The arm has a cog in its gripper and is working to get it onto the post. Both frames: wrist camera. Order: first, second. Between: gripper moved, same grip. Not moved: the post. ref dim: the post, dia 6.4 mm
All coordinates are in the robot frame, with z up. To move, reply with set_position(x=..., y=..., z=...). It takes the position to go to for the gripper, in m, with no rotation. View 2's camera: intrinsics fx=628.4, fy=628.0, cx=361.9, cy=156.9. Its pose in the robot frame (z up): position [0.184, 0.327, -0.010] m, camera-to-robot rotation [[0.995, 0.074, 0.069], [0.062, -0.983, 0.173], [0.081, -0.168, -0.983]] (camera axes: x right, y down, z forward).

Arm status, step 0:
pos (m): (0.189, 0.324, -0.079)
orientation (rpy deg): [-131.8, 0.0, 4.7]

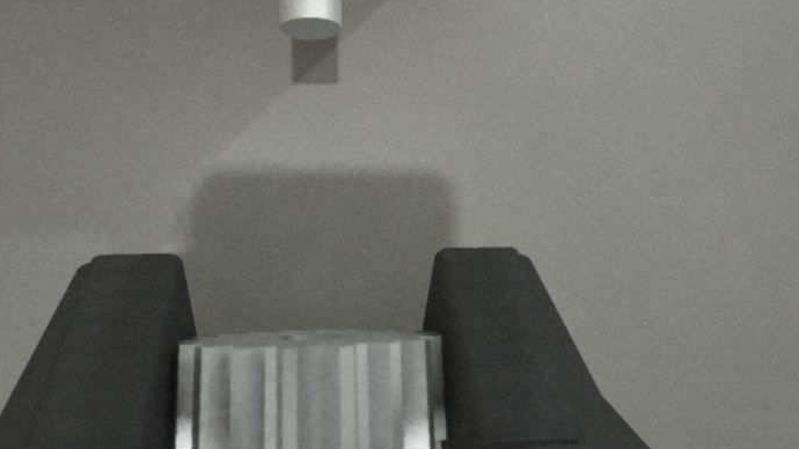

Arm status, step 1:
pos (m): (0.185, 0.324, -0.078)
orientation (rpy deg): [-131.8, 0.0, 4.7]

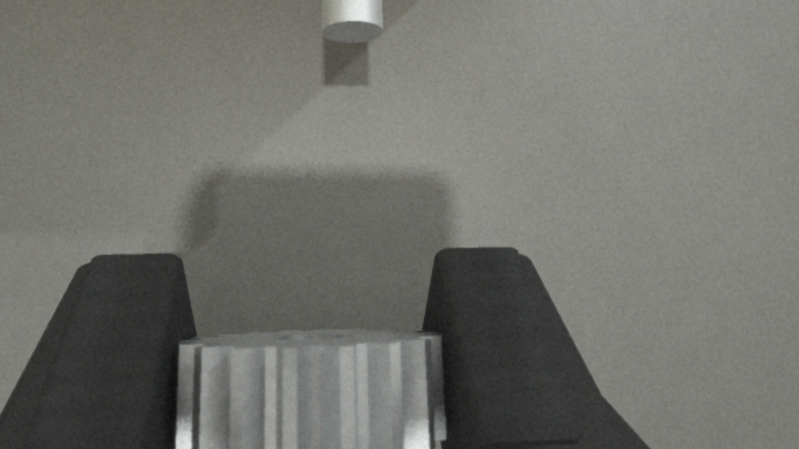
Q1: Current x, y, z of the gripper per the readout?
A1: (0.185, 0.324, -0.078)
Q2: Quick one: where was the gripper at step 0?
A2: (0.189, 0.324, -0.079)
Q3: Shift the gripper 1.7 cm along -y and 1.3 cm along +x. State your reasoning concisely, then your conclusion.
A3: Now at (0.185, 0.324, -0.078)
Move by (0.013, -0.017, 0.000)
x: 0.185 + 0.013 = 0.198
y: 0.324 - 0.017 = 0.307
z: -0.078 + 0.000 = -0.078
Answer: set_position(x=0.198, y=0.307, z=-0.078)
